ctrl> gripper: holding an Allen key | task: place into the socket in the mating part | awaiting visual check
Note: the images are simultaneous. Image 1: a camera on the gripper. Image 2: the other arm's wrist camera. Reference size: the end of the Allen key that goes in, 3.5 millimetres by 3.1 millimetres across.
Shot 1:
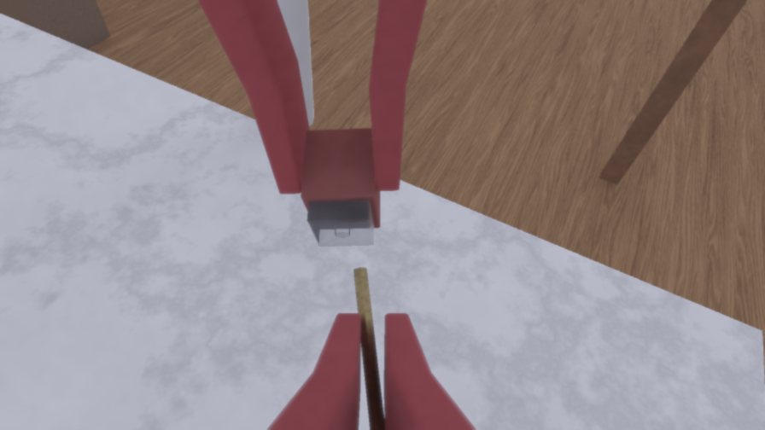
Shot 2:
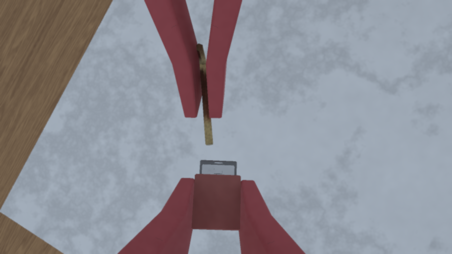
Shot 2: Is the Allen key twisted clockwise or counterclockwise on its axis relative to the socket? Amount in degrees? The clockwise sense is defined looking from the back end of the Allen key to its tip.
Unclear from this view: somewhere between 29° clockwise and 6° counterclockwise. A closer look or another angle would help.
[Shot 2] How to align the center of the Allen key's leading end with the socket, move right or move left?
Right
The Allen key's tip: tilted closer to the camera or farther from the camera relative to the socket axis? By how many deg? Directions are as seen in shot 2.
Closer, 1°
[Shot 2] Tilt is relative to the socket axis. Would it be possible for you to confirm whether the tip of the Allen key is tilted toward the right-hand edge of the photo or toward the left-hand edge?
It is tilted toward the right-hand edge.
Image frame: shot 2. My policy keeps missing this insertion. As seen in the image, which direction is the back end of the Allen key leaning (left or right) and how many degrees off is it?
Left, 7 degrees
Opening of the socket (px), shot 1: [342, 234]
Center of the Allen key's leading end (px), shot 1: [360, 269]
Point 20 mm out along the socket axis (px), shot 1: [338, 321]
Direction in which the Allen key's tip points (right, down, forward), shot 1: [-0.13, -0.89, 0.44]
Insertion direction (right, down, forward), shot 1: [0.00, -0.89, 0.45]
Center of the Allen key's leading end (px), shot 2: [209, 144]
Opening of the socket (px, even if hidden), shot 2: [218, 162]
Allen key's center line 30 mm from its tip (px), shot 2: [204, 77]
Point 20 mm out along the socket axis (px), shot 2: [220, 114]
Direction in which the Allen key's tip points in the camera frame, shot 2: [0.09, 0.96, -0.26]
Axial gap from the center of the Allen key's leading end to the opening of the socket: 7.6 mm
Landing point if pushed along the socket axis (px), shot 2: [208, 163]
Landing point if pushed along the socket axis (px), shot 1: [360, 238]
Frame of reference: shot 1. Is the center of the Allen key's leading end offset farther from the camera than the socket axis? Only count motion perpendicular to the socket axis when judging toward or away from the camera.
Yes
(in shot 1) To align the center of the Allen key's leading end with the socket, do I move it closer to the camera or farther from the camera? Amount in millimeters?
Closer, 1.8 mm
